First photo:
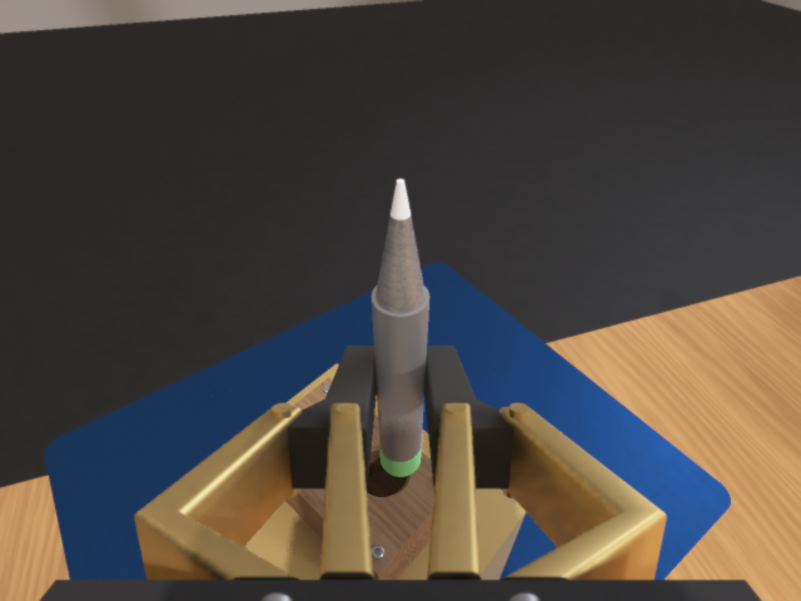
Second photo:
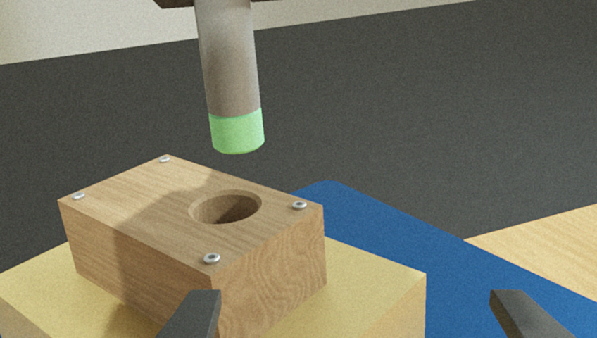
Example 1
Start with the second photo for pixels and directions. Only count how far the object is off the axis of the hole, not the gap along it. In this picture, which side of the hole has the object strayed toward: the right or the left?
It has strayed toward the right.

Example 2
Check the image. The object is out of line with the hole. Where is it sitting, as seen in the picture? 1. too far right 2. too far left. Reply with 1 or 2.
1

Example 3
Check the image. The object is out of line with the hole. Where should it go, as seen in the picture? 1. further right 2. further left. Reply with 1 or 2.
2

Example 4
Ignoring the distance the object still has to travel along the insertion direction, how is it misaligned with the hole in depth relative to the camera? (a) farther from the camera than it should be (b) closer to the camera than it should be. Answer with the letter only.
b

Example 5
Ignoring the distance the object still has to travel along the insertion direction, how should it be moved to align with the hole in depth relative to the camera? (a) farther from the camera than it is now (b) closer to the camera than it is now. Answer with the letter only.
a

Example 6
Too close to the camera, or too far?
Too close.
